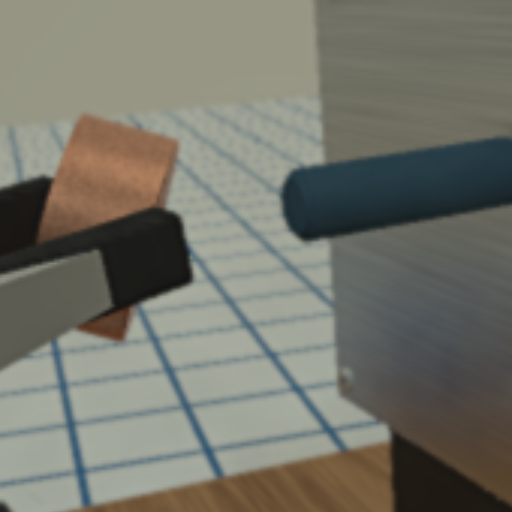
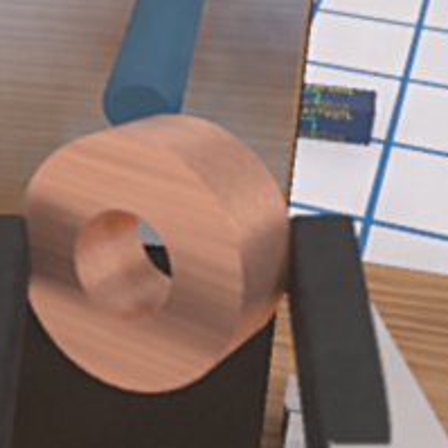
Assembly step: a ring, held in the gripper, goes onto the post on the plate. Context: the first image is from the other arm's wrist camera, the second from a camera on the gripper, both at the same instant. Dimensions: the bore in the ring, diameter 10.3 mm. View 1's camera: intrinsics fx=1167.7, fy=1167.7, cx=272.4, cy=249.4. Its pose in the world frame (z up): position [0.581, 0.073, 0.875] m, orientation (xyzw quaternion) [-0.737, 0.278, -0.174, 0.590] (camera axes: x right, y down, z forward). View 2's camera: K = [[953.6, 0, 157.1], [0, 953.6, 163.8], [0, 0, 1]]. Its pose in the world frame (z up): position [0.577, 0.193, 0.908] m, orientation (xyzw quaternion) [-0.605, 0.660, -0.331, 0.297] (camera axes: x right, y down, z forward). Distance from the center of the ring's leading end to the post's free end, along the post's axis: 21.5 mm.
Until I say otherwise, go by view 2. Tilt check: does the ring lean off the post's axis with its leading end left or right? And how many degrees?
Right, 26.9°
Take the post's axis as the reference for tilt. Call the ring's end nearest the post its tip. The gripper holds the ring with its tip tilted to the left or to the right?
The tip is tilted to the right.
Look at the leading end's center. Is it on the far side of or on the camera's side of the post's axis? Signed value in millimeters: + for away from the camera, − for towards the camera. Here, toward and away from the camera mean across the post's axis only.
-2
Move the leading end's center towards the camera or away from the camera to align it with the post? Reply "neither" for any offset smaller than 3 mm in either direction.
neither
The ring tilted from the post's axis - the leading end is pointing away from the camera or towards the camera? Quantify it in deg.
Away, 17.7°
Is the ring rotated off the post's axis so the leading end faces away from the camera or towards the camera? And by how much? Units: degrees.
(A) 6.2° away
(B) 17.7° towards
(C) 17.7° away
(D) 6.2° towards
C
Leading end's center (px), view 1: [152, 241]
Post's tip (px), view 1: [293, 206]
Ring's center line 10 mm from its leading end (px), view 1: [66, 217]
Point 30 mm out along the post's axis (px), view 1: [62, 245]
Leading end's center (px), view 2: [182, 233]
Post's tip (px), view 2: [139, 111]
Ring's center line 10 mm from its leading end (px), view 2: [128, 261]
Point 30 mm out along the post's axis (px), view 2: [90, 289]
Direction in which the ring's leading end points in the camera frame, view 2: [0.51, -0.20, 0.84]
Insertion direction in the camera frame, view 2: [0.14, -0.60, 0.79]
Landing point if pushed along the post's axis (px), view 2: [204, 113]
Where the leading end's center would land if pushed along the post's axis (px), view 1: [320, 212]
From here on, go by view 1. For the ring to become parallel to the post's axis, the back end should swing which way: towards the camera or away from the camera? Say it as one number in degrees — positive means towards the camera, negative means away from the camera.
20.0
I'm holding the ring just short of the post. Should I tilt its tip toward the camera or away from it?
Away from the camera.
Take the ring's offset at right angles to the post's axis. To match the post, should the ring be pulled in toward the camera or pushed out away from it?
Pushed out
